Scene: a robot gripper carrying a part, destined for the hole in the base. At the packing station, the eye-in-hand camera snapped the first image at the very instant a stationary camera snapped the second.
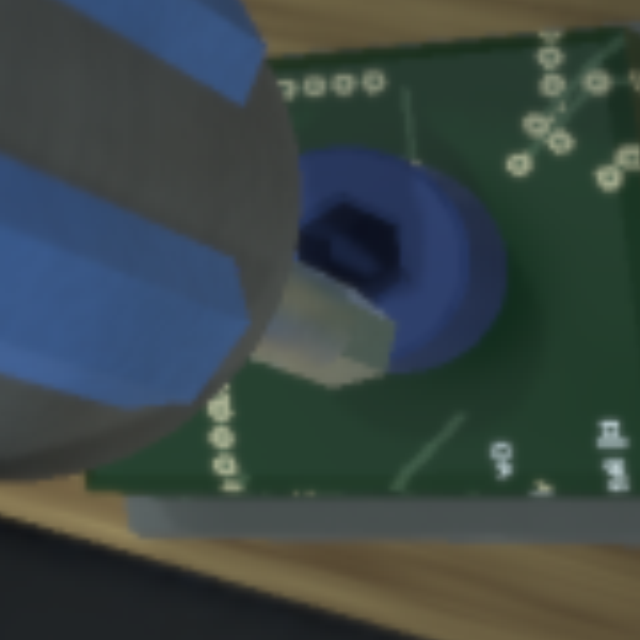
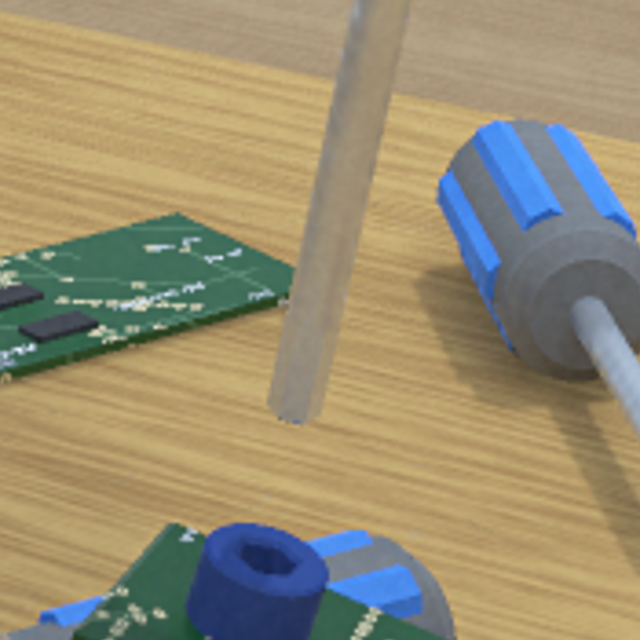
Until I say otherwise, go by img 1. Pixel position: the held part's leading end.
(344, 338)
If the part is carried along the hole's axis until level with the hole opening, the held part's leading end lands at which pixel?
(417, 353)
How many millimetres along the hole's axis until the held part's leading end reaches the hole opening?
11.8 mm
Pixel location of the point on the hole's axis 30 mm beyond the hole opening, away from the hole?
(138, 201)
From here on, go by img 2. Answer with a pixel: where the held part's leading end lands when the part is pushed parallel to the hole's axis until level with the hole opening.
(257, 520)
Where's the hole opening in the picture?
(268, 556)
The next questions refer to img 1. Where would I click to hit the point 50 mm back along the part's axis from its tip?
(37, 211)
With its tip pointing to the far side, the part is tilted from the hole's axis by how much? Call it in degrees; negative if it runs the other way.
+4.2
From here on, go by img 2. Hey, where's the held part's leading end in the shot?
(292, 413)
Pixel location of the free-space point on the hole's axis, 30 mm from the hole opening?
(361, 274)
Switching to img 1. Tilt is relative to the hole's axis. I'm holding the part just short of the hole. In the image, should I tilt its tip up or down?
Up
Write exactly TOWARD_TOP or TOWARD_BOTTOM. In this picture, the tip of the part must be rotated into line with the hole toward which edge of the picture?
TOWARD_TOP
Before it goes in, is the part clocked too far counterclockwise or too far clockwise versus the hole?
clockwise
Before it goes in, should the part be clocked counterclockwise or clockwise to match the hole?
counterclockwise
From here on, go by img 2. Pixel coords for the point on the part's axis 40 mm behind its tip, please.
(379, 14)
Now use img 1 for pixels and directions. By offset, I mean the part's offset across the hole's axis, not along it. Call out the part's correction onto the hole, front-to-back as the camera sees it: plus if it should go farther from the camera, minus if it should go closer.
+4.4 mm
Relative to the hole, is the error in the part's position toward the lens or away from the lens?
Toward the lens
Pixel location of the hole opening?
(345, 254)
